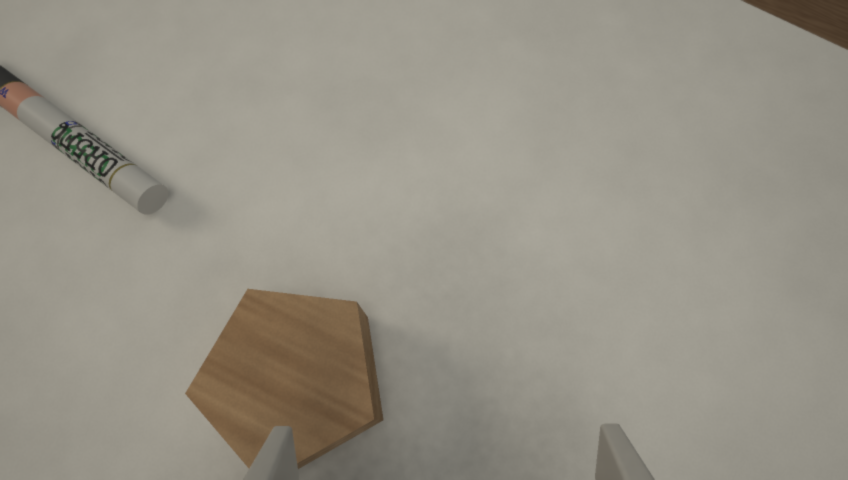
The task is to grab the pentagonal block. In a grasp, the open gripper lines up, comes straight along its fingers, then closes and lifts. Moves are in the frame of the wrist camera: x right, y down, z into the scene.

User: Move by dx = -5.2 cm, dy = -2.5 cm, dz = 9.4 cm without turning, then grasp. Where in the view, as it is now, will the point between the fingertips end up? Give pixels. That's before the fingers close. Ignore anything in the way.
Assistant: [307, 293]

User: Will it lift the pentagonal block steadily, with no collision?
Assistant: Yes.

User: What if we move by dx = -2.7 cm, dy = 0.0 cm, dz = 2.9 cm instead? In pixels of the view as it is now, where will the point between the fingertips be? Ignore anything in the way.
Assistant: [344, 409]

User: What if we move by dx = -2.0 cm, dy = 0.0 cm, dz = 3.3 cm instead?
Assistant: [369, 405]

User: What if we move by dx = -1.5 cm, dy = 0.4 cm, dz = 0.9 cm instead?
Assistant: [380, 453]
